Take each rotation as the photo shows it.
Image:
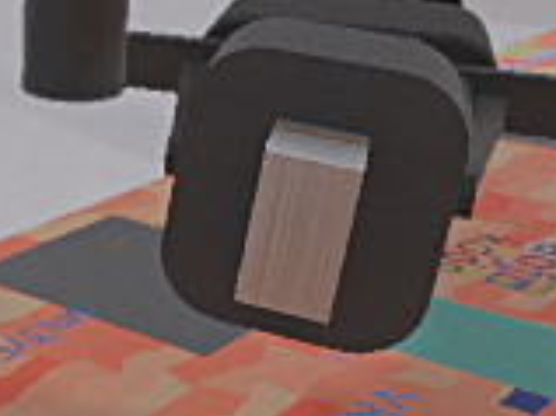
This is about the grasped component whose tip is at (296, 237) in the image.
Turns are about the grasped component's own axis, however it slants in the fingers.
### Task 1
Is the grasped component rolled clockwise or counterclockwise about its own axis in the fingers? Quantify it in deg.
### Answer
clockwise, 5°
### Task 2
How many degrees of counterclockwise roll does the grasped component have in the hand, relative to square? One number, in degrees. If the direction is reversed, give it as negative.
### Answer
-5
